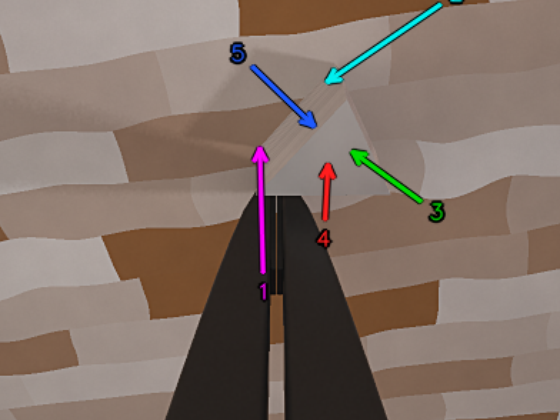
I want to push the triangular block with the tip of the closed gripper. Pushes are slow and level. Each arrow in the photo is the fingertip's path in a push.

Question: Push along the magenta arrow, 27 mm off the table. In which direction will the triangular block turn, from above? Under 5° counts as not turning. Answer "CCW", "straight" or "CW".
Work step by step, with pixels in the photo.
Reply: The push goes from [263, 272] to [259, 148].
In the photo, it goes mostly up.
The center of mass is at [326, 141]. Projected to the push's height, it's at [329, 157].
The push's line passes left of the center of mass.
Pushing up, left of the center of mass, turns it clockwise.
Answer: CW
